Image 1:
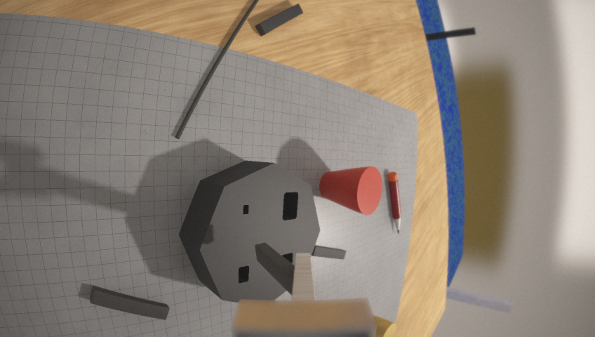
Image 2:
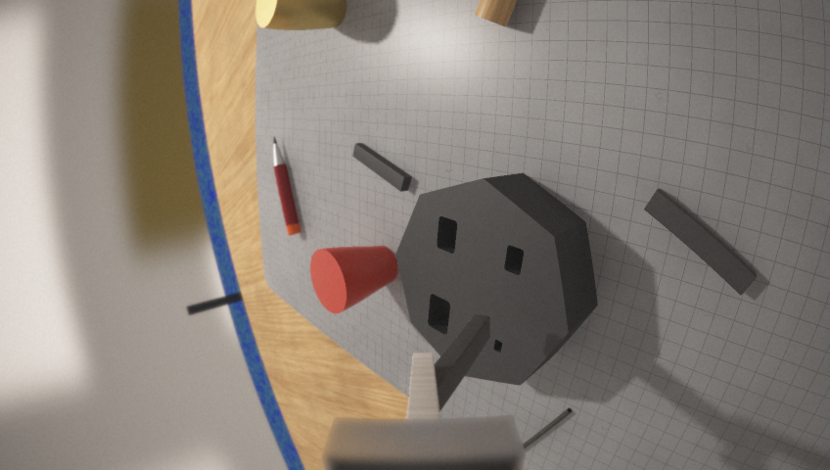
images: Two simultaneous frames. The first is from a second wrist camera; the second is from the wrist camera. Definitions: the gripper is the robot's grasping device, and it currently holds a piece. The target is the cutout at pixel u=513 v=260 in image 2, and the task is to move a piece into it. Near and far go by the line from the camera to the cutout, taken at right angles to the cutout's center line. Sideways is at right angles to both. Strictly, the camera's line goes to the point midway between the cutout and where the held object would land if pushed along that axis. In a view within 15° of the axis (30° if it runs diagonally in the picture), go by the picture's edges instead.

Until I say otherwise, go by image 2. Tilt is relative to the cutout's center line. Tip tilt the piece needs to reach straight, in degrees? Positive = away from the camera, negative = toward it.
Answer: -13°
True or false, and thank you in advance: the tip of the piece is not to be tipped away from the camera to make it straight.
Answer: True
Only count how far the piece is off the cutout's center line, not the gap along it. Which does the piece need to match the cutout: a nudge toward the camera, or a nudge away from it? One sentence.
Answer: It needs a nudge toward the camera.
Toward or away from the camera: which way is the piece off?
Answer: Away from the camera
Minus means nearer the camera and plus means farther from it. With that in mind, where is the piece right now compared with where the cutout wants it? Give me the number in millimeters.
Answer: +13.3 mm
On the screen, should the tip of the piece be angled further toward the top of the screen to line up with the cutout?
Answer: No
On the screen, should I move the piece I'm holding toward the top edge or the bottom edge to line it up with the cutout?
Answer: top
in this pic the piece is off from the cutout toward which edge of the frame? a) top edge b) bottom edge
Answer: b
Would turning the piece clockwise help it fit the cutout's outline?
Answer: Yes.
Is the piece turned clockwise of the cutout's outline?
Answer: No.
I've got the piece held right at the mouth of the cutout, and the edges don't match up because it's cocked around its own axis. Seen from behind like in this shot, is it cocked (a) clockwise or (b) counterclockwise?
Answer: b
